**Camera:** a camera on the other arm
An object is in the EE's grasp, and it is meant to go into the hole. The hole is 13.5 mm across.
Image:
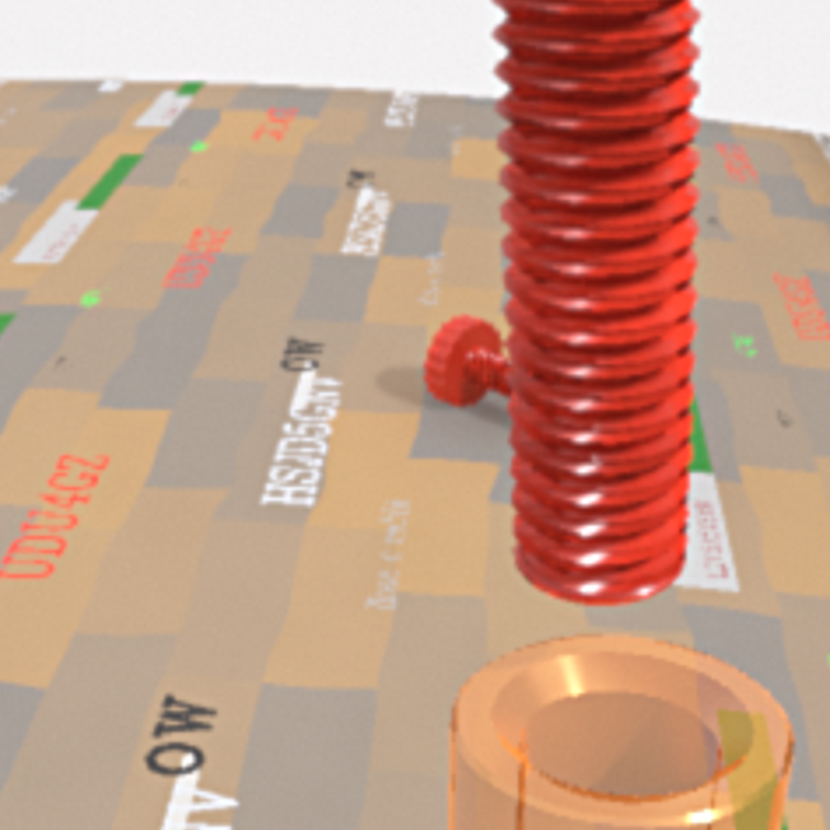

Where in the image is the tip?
[600, 560]
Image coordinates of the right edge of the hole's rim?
[724, 729]
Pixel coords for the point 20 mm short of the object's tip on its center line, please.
[600, 290]
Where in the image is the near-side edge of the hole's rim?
[619, 776]
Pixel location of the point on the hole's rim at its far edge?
[627, 667]
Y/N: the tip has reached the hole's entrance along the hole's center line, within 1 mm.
No
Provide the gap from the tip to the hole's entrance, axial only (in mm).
8
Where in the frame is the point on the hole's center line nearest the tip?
[633, 612]
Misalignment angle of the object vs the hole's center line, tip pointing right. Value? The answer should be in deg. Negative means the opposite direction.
3.2
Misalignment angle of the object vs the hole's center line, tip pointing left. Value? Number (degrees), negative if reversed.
-3.2
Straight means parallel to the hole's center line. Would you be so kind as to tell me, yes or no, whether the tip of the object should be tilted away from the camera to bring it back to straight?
No
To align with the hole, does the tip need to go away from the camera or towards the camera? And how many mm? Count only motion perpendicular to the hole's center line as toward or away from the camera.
7 mm towards
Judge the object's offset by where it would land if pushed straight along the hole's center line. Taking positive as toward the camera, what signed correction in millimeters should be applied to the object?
+7 mm
